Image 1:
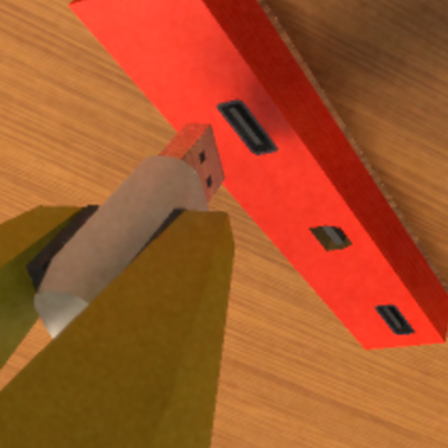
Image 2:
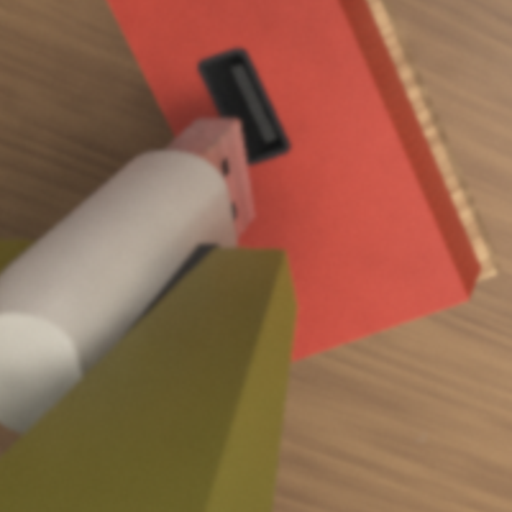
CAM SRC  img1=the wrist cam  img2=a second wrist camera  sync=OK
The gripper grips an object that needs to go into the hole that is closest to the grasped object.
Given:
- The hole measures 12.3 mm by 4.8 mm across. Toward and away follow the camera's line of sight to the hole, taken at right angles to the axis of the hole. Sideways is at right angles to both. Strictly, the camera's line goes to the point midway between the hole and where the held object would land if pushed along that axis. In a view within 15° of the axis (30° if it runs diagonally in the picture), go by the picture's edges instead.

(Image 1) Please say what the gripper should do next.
Swing the object's rear end 4 degrees to the right and 9 degrees away from the viewer, pivoting on its tip. Roll it 20 degrees anticlockwise, as seen from its rear end. Shift the object 4.1 mm to the right and 3.0 mm away from the viewer. Then slide it straight in.
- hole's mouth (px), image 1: (248, 128)
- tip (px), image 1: (207, 151)
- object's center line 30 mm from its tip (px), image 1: (118, 263)
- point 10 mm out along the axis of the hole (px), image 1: (227, 163)
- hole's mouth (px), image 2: (244, 107)
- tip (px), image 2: (227, 168)
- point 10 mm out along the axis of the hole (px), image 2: (214, 123)
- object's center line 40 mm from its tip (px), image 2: (39, 365)
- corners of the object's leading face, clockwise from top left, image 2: (197, 117), (239, 118), (256, 217), (215, 216)
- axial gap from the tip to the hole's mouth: 12.0 mm
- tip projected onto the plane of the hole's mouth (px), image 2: (262, 145)
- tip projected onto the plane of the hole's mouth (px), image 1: (233, 109)
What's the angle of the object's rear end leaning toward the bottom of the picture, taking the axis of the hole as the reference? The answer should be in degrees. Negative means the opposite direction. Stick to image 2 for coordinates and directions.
7
